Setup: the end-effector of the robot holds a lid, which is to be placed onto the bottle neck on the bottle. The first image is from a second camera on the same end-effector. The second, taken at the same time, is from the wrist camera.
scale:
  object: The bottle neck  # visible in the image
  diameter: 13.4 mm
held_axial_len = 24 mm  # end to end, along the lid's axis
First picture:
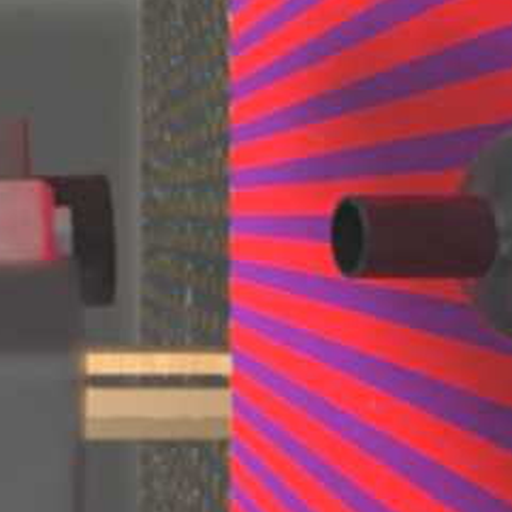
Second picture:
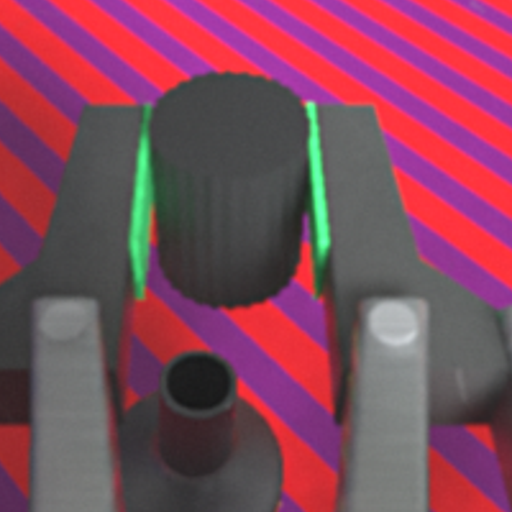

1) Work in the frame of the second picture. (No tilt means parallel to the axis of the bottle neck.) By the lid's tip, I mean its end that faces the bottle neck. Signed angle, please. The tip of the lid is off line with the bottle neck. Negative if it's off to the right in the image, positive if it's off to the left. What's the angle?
-4°
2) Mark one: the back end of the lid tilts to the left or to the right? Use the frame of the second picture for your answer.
left
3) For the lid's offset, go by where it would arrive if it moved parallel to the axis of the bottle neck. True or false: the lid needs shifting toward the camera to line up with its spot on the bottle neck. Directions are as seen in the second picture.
False
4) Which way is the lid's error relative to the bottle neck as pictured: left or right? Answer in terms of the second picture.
Right
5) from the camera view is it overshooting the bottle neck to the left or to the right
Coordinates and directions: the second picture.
to the right
